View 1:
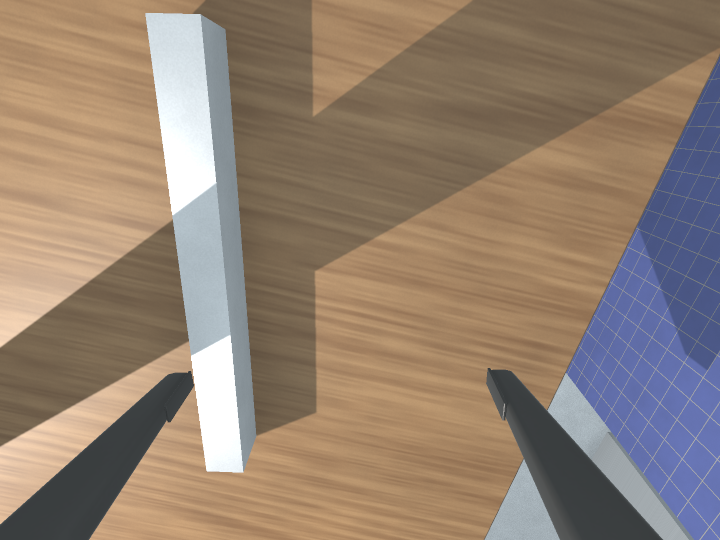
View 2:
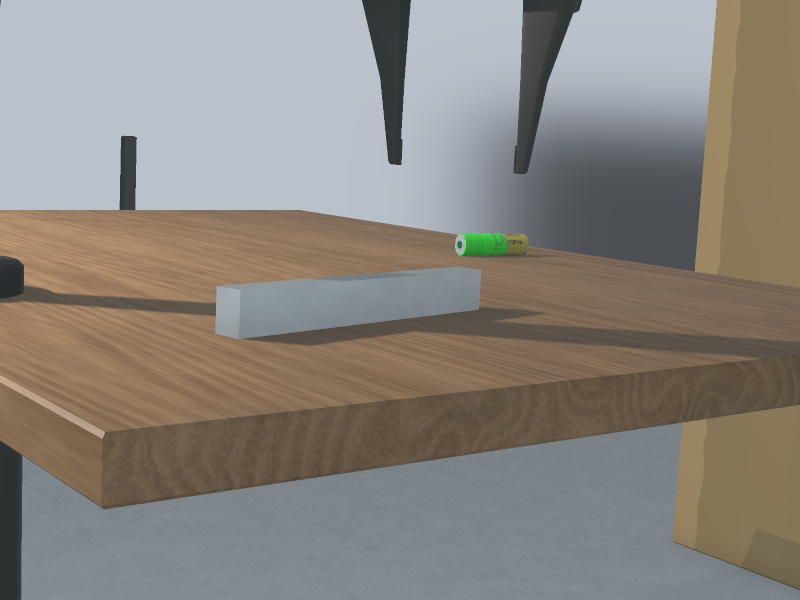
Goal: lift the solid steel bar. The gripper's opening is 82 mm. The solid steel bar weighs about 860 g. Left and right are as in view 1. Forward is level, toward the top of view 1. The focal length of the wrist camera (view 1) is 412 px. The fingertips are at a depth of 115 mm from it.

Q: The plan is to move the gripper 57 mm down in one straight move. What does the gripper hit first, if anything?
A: Nothing

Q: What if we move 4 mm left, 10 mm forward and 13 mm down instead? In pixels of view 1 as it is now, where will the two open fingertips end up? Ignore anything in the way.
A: (193, 323) and (465, 319)

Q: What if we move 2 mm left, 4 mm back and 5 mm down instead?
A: (194, 381) and (473, 378)

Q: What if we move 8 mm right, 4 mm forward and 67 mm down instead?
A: (272, 277) and (465, 274)

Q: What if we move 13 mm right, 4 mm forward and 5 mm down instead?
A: (240, 356) and (528, 353)

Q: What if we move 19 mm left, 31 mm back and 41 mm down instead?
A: (199, 381) and (403, 380)

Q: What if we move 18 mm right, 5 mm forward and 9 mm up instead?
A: (245, 381) and (569, 378)

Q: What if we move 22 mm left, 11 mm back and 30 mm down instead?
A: (170, 354) and (398, 351)
